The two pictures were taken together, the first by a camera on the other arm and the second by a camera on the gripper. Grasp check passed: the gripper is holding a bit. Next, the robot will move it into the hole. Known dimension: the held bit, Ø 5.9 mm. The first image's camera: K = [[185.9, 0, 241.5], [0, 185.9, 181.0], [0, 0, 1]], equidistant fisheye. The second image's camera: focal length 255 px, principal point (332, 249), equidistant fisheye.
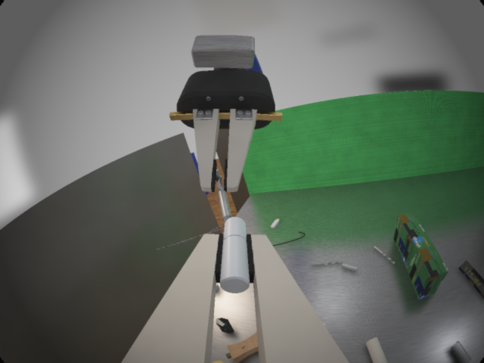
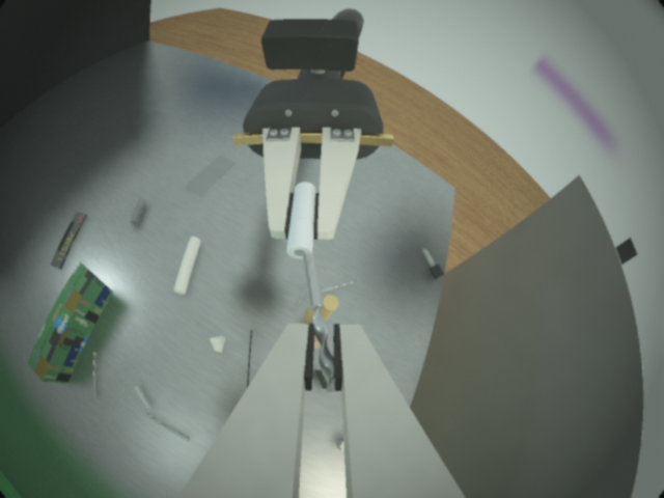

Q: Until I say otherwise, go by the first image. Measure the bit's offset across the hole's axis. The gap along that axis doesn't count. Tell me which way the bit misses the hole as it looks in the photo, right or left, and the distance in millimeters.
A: Left, 5 millimeters
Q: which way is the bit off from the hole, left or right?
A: left
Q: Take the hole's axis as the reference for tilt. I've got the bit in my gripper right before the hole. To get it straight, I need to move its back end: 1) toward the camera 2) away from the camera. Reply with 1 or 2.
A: 2
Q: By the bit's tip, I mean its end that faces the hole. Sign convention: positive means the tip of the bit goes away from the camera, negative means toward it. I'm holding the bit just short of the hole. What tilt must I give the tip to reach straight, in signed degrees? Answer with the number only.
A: -8
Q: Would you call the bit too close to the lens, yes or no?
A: Yes
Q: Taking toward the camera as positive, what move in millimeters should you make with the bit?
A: -2 mm
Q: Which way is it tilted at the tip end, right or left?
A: right
